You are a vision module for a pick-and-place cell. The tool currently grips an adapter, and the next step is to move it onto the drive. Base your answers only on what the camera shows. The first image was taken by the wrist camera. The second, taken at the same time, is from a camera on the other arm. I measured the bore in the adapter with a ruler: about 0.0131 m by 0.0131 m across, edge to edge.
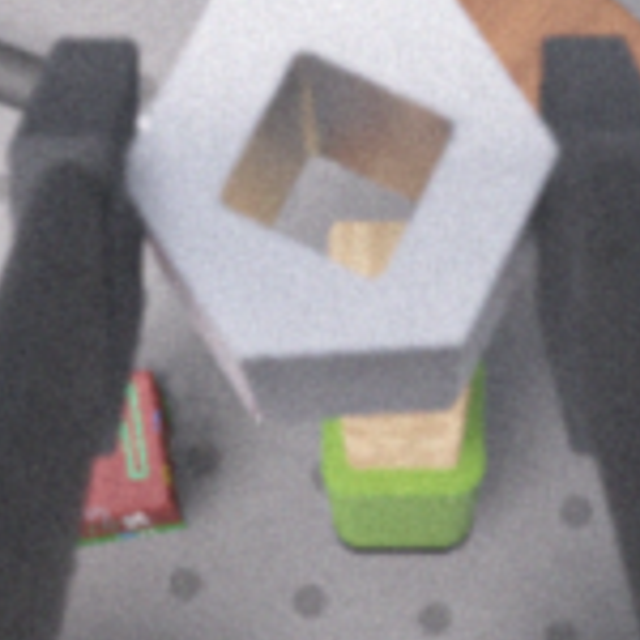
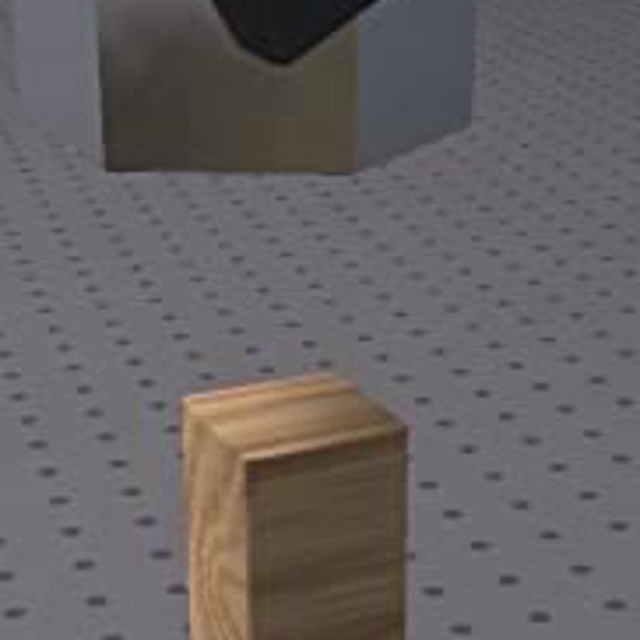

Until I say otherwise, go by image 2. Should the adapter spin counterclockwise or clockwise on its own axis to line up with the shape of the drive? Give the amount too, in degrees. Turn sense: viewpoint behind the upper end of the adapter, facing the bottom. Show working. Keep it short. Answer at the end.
Across its bottom, its midline runs from [35, 122] to [458, 127]
Matched to the drive, that would run from [40, 146] to [432, 106]
So it's rolled about 27° clockwise
So: counterclockwise, 27°
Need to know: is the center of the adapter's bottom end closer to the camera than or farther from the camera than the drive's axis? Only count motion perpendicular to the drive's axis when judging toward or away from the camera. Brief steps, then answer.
Bottom at [246, 125], drive at [293, 413]
Gap along the axis ≈ 20.0 mm
Pushed straight on, it lands at [252, 394]
Its miss has a component of 19.3 px farther from the camera
Scale that way ≈ 5.2 px/mm
Offset = 19.3 / 5.2 = 3.7 mm
So: farther
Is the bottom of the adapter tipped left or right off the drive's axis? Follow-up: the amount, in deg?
0°
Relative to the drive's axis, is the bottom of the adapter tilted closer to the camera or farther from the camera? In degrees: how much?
0°
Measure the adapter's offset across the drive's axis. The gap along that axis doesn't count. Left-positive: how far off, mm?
3.0 mm
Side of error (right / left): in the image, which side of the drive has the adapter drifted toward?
Left
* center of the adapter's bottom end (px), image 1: [346, 256]
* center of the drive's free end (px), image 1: [402, 290]
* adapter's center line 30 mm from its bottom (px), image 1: [338, 163]
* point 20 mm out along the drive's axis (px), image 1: [402, 240]
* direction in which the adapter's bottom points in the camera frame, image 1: [0.02, 0.24, 0.97]
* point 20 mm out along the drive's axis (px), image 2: [290, 137]
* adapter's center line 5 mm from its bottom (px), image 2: [245, 52]
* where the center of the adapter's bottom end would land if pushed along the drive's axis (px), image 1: [351, 305]
